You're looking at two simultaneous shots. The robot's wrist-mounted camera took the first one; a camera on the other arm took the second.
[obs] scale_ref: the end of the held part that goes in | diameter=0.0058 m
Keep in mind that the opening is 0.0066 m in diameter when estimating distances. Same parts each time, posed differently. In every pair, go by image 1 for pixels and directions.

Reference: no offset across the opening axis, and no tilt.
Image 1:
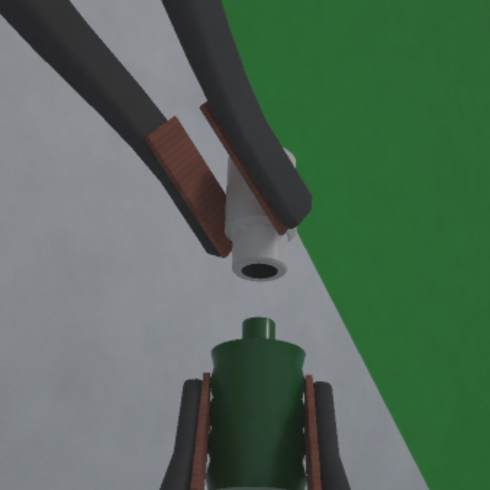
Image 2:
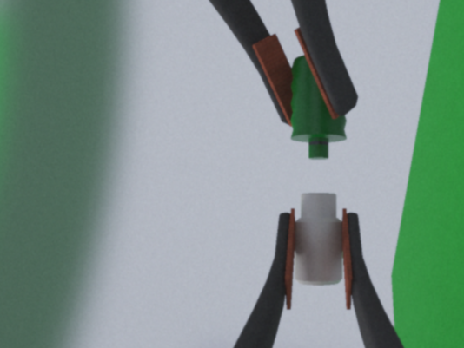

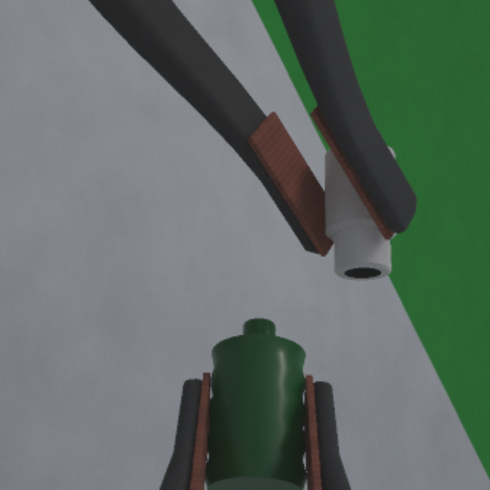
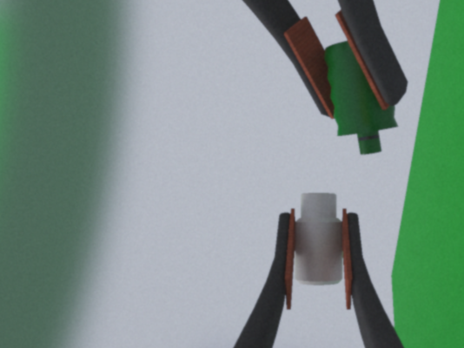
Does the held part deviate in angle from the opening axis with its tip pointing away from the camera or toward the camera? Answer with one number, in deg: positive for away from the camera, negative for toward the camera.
14
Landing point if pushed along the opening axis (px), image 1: [260, 271]
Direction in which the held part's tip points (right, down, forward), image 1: [0.03, -0.83, 0.56]

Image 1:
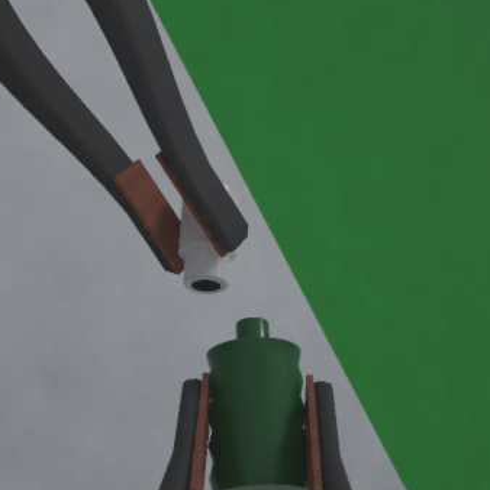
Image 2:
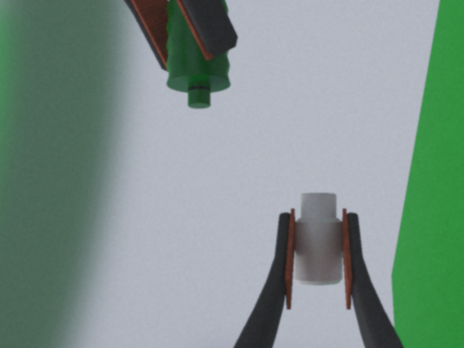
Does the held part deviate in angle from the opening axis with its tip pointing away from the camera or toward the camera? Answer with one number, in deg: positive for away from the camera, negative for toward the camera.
2
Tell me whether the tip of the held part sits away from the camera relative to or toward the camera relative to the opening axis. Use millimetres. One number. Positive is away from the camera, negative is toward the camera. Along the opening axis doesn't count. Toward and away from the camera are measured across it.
-33.7
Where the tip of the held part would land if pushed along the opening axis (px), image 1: [254, 215]
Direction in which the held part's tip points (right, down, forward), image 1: [-0.05, -0.87, 0.48]

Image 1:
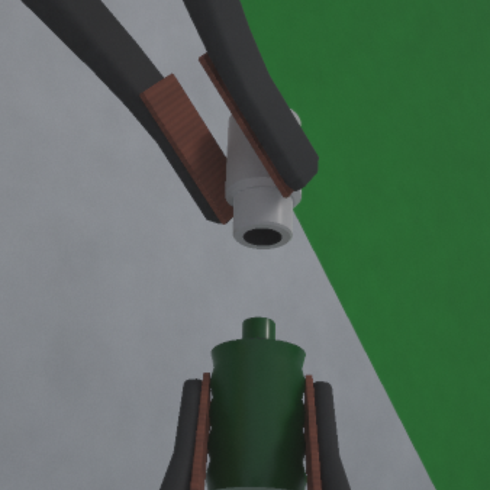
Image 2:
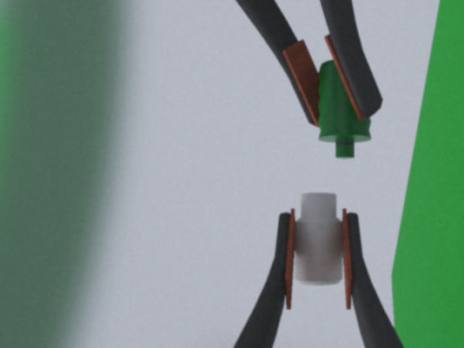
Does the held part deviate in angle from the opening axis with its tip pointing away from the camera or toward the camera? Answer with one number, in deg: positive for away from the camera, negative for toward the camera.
0
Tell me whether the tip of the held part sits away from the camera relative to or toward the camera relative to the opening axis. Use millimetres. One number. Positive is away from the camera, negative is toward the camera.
11.3
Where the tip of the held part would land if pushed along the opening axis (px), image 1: [259, 265]
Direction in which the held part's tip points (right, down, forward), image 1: [0.02, -0.89, 0.46]

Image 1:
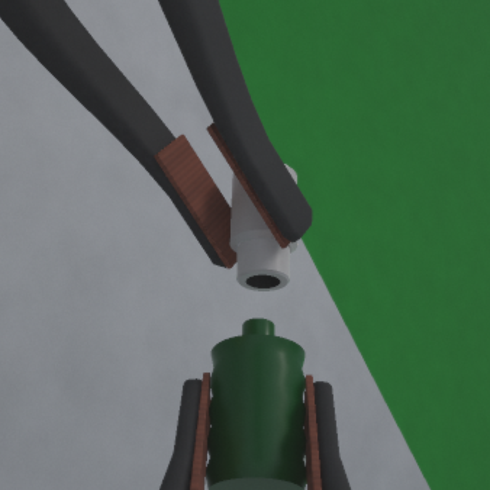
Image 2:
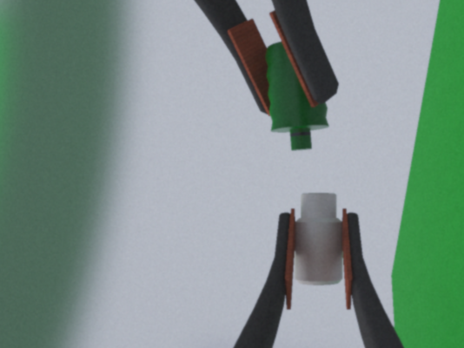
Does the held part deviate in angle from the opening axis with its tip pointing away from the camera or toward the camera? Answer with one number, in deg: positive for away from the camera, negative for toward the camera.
7
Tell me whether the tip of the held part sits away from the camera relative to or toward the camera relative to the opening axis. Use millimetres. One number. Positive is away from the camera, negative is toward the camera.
-7.6
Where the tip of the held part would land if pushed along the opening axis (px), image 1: [259, 265]
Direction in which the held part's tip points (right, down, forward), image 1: [0.02, -0.83, 0.55]

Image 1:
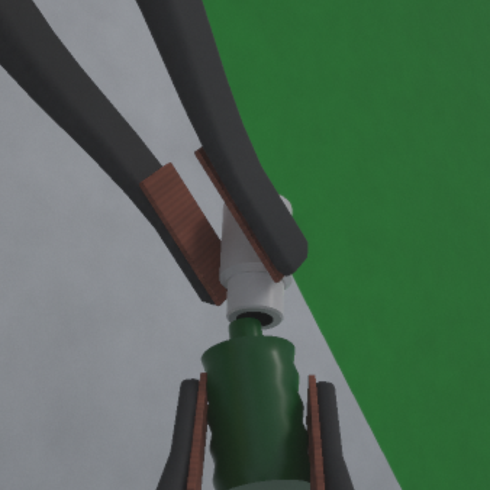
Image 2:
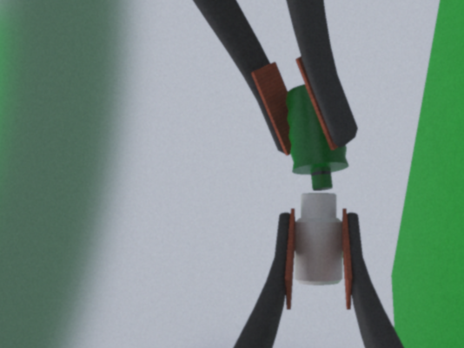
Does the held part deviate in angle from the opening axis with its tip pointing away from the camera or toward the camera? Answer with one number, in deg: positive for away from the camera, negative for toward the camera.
0
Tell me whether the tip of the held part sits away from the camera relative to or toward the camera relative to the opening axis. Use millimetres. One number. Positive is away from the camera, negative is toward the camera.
-0.3
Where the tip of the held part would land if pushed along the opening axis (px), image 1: [244, 318]
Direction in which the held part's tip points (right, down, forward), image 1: [-0.12, -0.85, 0.51]
